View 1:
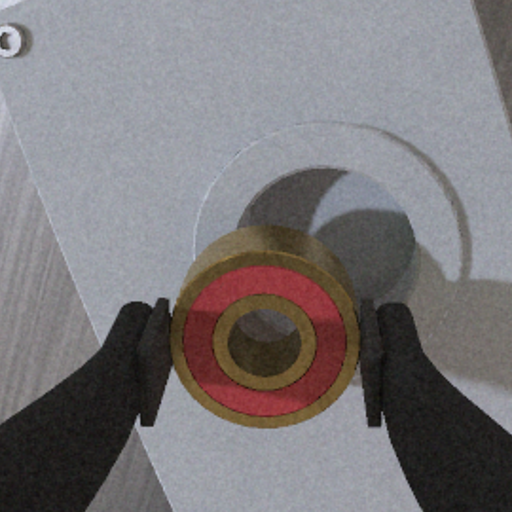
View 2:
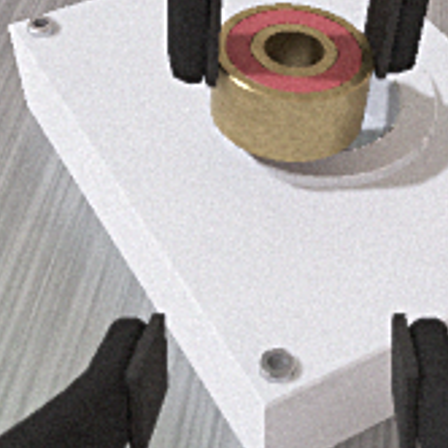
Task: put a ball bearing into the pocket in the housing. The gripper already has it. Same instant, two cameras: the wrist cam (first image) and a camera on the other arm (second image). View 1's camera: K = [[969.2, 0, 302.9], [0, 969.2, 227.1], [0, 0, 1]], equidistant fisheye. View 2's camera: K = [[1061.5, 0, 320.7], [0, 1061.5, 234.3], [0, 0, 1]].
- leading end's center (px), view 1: (267, 310)
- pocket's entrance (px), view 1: (326, 257)
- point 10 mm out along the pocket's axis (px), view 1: (321, 277)
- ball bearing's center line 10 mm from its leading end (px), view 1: (265, 333)
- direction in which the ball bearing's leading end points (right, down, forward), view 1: [0.00, -0.27, 0.96]
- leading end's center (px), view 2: (287, 109)
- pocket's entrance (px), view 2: (324, 98)
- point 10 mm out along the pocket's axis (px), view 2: (326, 58)
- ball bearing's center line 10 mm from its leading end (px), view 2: (292, 67)
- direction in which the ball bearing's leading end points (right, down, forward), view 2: [-0.11, 0.69, 0.72]
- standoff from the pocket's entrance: 5.2 mm
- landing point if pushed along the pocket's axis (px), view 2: (287, 129)
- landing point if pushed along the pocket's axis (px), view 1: (271, 299)

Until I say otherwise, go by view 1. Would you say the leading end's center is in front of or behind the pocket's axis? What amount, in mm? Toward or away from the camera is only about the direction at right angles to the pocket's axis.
behind, 9.9 mm

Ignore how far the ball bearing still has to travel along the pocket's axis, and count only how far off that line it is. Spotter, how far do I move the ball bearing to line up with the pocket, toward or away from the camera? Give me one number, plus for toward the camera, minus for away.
+9.9 mm

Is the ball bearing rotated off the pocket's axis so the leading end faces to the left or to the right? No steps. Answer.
left

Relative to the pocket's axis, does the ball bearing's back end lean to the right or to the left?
right

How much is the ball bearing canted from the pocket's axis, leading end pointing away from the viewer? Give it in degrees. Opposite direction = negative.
2

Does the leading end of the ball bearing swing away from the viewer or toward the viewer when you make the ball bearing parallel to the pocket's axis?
toward

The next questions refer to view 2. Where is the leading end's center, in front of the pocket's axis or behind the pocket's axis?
in front
